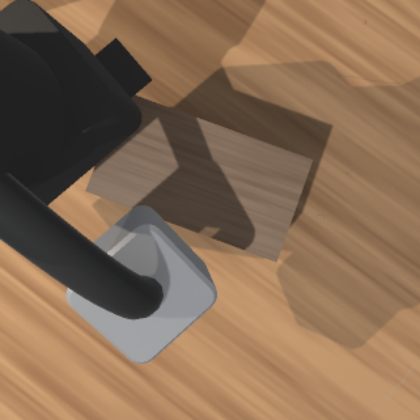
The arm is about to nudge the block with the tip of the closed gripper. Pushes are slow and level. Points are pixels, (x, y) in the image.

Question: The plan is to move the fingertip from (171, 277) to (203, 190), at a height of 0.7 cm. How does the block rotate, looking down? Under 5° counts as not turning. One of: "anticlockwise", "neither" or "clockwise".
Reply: neither

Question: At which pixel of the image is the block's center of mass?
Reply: (204, 176)

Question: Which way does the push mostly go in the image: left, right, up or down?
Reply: up
